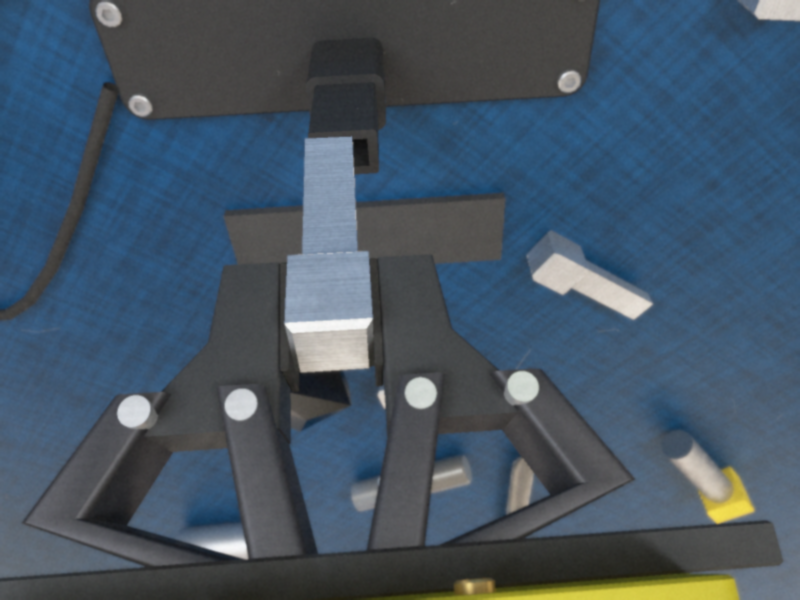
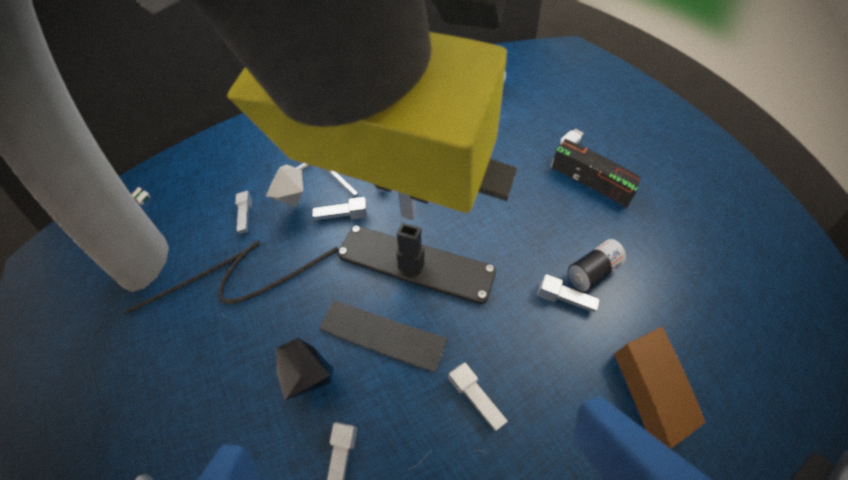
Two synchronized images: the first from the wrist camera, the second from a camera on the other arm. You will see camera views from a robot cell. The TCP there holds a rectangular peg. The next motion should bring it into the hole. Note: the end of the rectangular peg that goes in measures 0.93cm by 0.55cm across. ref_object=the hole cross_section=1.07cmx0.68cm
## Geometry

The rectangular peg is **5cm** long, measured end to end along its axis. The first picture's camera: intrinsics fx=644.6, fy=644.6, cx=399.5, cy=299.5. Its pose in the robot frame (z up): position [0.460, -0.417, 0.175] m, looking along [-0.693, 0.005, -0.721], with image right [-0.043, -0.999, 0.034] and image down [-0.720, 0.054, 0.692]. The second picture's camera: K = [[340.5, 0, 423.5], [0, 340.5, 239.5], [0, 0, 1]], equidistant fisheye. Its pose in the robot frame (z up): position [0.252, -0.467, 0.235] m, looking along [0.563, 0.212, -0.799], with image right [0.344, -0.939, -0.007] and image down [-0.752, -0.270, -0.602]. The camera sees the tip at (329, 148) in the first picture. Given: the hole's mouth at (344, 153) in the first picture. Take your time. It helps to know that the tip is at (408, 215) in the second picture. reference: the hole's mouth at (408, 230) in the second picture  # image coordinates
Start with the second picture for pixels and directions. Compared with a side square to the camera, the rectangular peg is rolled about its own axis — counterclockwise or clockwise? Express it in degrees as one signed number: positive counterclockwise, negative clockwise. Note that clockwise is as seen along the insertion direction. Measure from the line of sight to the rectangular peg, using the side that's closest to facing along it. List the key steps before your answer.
Across its tip, its midline runs from (402, 213) to (415, 217)
Square to the camera, that would run from (402, 216) to (415, 215)
So it's rolled about 29° clockwise
Answer: -29
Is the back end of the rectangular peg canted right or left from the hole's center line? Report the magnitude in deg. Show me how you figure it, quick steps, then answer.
Tip at (408, 215)
20 mm back along its center line: (407, 198)
If it were straight, that would be at (407, 195)
The difference has a component of 0.8 px left
At about 1.56 px/mm, that's 0.8 / 1.56 = 0.5 mm
Its back end leans asin(0.5 / 20) = 1° that way, so its tip points right
Answer: left, 1 degree
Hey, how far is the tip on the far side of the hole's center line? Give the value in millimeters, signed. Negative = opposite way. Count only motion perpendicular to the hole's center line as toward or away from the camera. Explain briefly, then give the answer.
The second picture: tip at (408, 215), hole at (408, 230)
The first picture: tip at (329, 148), hole at (344, 153)
Let g be the gap along the axis, d the offset away from the second picture's camera, and s the offset to the right in the second picture
s ≈ 0.7 mm
In the second picture it looks 10.2 mm out along the axis: 0.63 g + 0.78 d = 10.2
In the first picture it looks -0.9 mm out along the axis: 0.52 g - 0.72 d - 0.47 s = -0.9
Solving: g = 8.0 mm, d = 6.6 mm
Answer: 6.6
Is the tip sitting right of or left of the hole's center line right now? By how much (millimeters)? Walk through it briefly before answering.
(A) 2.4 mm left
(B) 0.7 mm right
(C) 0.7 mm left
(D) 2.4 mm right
Tip at (408, 215), hole at (408, 230)
Gap along the axis ≈ 8.0 mm
Pushed straight in, it lands at (409, 223)
Its miss has a component of 1.0 px right
Scale that way ≈ 1.43 px/mm
Offset = 1.0 / 1.43 = 0.7 mm
Answer: B
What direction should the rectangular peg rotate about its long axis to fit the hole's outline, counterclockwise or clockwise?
counterclockwise
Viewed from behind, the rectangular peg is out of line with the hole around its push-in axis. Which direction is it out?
Clockwise
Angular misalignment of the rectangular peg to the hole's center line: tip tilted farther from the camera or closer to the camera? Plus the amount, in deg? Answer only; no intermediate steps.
farther, 8 degrees
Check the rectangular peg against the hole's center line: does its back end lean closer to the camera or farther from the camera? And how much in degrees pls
closer, 8 degrees
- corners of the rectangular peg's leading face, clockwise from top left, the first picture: (305, 138), (351, 136), (353, 157), (308, 159)
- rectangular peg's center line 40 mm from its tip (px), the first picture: (331, 301)
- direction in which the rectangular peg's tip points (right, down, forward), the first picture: [-0.08, -0.78, 0.62]
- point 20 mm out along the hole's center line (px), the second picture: (407, 211)
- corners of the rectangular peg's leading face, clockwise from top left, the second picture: (404, 210), (416, 214), (413, 221), (401, 216)
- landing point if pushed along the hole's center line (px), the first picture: (331, 128)
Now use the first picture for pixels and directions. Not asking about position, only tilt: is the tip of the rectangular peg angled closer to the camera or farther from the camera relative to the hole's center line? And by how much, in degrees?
closer, 7 degrees
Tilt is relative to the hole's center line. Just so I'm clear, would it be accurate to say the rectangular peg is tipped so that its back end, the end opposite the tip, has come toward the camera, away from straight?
No
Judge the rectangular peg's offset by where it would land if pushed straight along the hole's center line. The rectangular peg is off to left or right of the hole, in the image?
Left
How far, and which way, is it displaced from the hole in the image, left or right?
3.2 mm left
